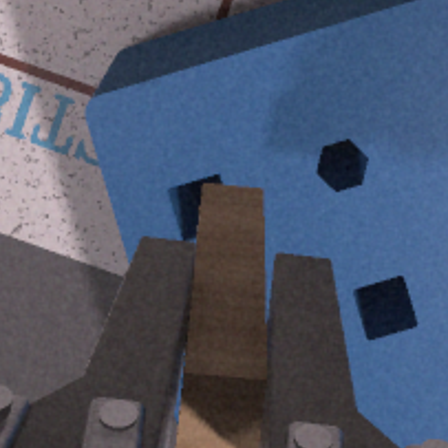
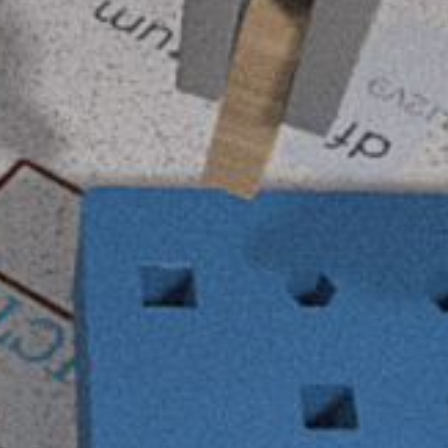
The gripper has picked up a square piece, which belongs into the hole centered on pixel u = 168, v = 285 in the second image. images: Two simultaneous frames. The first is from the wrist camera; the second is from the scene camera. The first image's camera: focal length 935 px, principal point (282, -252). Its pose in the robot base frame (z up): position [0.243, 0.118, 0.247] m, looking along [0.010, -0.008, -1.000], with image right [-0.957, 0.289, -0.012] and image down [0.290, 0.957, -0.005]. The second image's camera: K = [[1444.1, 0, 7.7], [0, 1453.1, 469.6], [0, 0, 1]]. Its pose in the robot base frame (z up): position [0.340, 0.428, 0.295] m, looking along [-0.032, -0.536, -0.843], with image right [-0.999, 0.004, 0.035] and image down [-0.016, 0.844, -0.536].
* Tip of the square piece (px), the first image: (229, 214)
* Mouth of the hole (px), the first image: (200, 207)
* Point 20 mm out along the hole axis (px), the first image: (191, 255)
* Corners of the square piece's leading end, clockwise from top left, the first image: (202, 182), (263, 188), (256, 246), (196, 240)
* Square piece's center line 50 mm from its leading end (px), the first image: (221, 414)
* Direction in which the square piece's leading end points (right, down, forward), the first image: [-0.03, -0.08, 1.00]
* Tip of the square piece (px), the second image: (235, 171)
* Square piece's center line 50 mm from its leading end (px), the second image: (285, 2)
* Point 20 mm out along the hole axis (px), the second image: (179, 227)
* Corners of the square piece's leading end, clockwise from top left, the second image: (218, 142), (269, 160), (251, 200), (200, 181)
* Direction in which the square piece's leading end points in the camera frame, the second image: [-0.05, 0.46, 0.89]
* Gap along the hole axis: 28 mm
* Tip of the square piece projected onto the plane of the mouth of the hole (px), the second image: (215, 255)
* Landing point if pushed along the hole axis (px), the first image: (238, 153)

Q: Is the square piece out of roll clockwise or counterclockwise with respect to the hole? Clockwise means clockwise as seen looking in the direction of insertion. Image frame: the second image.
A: Clockwise

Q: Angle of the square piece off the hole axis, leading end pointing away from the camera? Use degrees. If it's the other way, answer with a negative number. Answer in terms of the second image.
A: 5

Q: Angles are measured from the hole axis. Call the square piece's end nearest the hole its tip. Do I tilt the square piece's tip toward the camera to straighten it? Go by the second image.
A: Yes.

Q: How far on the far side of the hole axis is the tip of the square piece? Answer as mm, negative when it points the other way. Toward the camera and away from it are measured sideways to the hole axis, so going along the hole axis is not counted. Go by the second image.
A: 12

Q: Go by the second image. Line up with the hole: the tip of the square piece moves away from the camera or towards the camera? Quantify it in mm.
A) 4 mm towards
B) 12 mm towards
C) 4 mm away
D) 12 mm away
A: B
